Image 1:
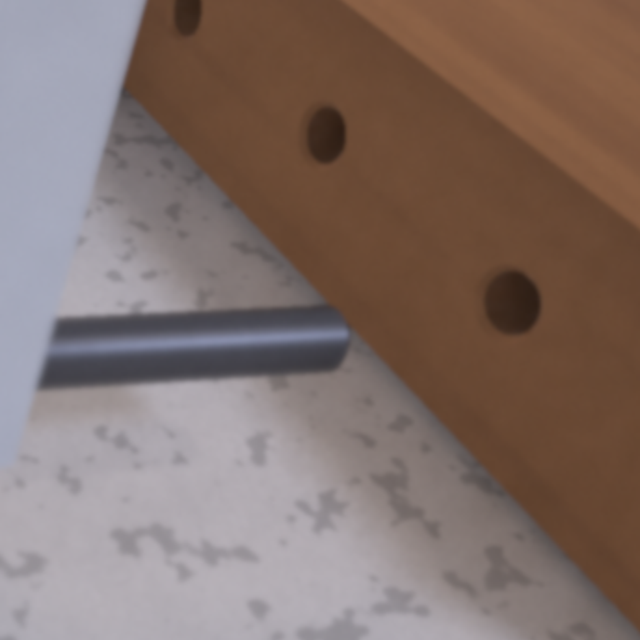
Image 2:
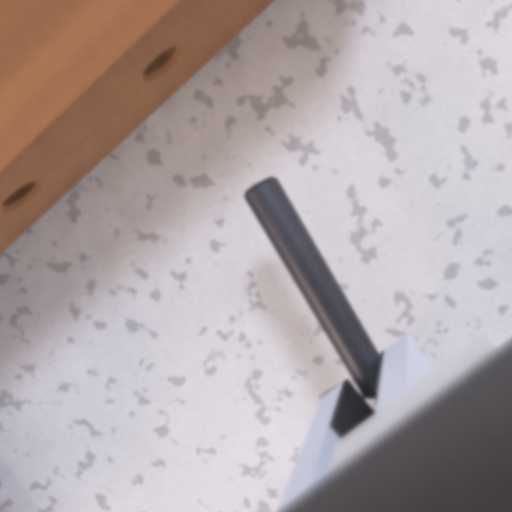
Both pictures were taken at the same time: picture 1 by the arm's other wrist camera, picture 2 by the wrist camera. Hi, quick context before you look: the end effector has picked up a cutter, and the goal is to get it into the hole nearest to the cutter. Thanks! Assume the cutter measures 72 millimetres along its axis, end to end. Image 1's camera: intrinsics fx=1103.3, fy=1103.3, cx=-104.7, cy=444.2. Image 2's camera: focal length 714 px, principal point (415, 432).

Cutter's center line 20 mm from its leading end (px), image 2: (336, 316)
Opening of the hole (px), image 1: (506, 304)
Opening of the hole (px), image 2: (162, 64)
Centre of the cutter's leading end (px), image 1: (332, 338)
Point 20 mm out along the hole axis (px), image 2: (268, 197)
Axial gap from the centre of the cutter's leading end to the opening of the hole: 0.0179 m
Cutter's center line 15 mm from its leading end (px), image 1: (154, 348)
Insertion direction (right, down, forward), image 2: [-0.61, -0.74, -0.27]
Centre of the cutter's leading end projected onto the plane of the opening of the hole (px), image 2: (162, 64)
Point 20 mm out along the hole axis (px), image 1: (311, 343)
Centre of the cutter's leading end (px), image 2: (258, 184)
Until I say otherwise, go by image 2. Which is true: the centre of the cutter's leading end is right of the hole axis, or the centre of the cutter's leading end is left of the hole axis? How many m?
0.0000 m
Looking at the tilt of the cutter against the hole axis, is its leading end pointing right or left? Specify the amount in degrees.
9° right
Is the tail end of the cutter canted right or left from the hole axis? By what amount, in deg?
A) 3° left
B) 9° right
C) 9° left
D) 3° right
C
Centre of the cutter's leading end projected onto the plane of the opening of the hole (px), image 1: (506, 304)
